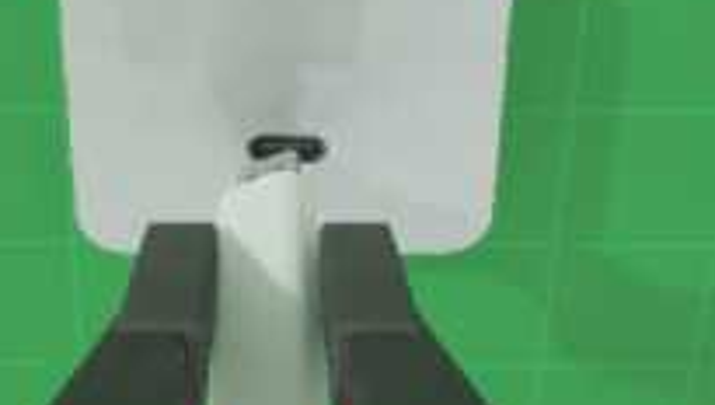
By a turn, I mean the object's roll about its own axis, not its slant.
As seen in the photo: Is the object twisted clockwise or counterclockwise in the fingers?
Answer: counterclockwise

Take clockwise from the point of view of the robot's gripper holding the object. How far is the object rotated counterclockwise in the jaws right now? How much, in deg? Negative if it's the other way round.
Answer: 24

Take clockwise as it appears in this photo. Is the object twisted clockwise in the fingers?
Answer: no
